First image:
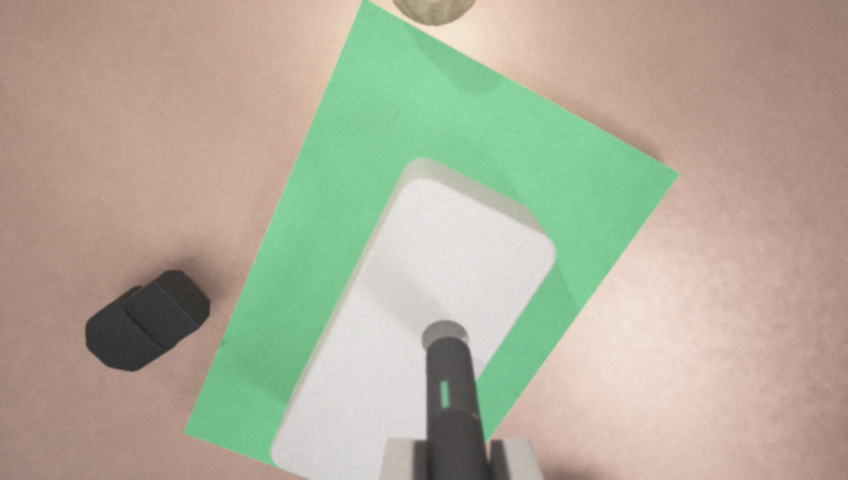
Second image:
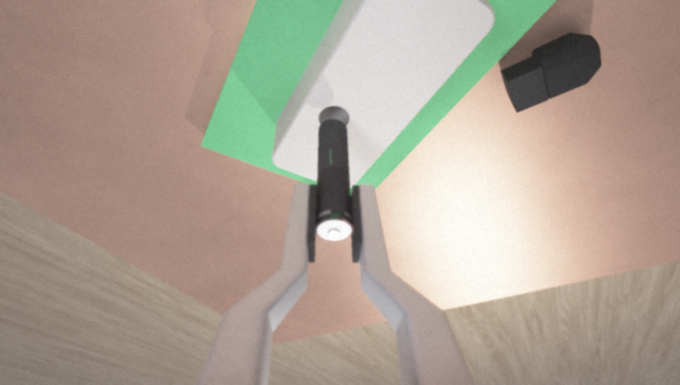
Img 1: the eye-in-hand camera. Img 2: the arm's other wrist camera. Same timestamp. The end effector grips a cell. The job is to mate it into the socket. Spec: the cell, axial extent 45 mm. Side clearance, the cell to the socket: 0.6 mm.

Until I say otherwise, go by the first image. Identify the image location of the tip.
(448, 355)
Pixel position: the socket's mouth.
(445, 340)
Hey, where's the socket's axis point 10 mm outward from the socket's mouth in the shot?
(447, 366)
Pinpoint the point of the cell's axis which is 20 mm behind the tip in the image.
(453, 417)
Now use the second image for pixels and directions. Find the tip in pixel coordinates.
(332, 130)
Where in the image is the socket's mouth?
(334, 118)
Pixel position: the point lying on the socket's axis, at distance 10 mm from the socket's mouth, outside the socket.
(334, 136)
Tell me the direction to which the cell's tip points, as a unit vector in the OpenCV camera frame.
[-0.02, -0.75, 0.66]
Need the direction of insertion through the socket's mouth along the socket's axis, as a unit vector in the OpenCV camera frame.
[-0.02, -0.75, 0.66]
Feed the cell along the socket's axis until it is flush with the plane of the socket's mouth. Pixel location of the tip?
(332, 119)
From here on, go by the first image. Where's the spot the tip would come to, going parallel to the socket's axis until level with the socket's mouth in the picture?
(447, 339)
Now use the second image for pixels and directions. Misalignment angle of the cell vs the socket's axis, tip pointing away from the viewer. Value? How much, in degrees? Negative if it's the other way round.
0.0
